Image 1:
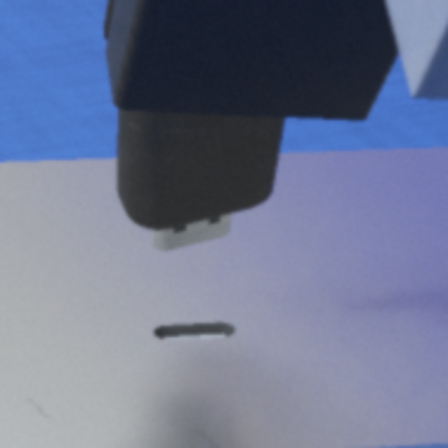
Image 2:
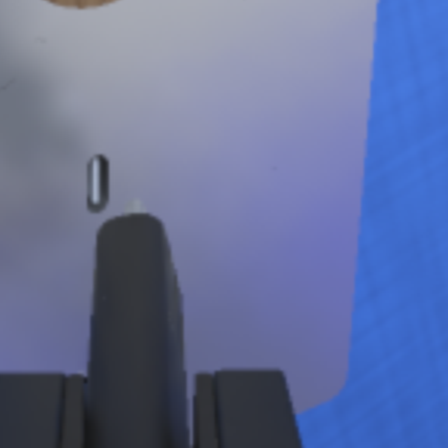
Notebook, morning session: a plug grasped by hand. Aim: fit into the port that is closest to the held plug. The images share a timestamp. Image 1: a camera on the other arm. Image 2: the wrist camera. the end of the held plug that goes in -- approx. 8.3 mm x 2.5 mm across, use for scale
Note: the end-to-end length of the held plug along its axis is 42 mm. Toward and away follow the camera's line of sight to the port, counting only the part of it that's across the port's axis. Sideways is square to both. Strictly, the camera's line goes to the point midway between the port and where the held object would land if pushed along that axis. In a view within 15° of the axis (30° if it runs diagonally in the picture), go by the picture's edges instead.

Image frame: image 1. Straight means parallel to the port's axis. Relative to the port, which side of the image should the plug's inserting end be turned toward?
Right
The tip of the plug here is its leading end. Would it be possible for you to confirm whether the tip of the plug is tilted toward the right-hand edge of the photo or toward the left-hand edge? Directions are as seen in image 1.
It is tilted toward the left-hand edge.
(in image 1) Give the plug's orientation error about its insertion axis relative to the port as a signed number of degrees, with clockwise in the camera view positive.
-12°
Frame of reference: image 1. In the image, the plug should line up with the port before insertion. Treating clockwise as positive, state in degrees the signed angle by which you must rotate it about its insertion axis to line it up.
+12°
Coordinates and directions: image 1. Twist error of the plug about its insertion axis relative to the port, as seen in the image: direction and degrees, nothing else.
counterclockwise 12°
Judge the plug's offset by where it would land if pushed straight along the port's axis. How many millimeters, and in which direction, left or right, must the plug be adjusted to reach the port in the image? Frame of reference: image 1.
0.7 mm, right
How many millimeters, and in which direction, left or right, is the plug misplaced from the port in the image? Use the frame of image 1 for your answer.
0.7 mm, left
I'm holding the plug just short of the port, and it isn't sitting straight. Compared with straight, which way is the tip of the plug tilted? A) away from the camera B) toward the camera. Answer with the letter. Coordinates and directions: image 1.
A
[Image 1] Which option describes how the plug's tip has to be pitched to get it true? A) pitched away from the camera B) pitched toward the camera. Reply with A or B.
B
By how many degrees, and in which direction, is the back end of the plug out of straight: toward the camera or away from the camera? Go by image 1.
24°, toward the camera
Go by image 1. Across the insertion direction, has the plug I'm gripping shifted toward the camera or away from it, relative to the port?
It has shifted away from the camera.
